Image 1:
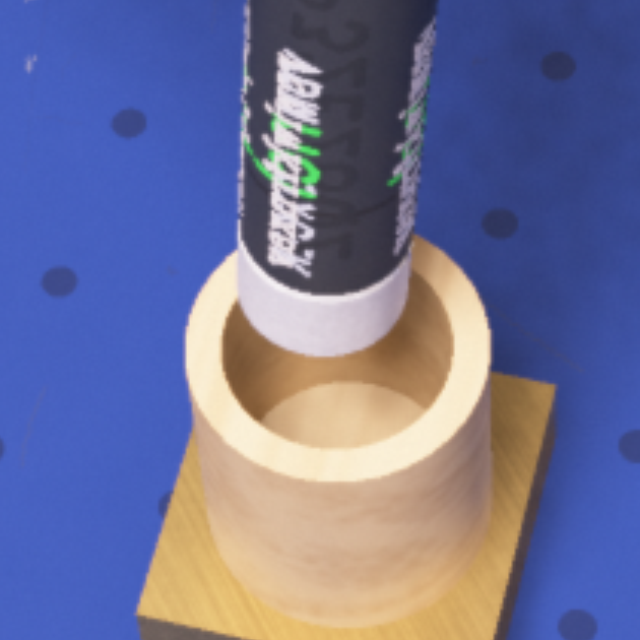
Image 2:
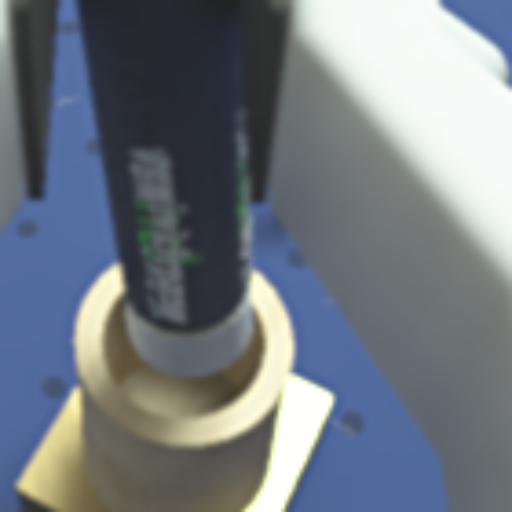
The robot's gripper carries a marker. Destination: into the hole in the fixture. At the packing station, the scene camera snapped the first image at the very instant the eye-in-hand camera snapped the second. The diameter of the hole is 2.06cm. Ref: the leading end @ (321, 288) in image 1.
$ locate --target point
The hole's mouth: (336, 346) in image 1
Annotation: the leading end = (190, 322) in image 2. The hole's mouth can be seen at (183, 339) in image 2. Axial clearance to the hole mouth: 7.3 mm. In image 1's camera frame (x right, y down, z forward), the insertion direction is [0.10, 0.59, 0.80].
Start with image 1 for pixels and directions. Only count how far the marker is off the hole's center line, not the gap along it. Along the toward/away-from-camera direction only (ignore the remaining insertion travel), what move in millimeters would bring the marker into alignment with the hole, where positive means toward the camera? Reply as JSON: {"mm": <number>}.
{"mm": 2}

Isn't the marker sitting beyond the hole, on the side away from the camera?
Yes

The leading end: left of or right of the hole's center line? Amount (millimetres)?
1 mm left

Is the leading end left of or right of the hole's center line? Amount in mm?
1 mm left

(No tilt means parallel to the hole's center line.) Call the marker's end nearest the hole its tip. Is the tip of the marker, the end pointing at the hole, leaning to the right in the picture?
No

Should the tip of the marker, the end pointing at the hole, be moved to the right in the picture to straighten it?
Yes
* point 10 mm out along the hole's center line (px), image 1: (332, 287)
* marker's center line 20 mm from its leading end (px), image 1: (330, 160)
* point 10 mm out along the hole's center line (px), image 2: (186, 297)
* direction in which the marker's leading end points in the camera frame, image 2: [0.08, 0.71, 0.69]
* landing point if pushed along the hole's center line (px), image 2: (188, 352)
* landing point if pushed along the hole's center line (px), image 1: (325, 330)

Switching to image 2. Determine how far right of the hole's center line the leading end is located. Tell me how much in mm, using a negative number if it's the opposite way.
1

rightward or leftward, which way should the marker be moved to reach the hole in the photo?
leftward
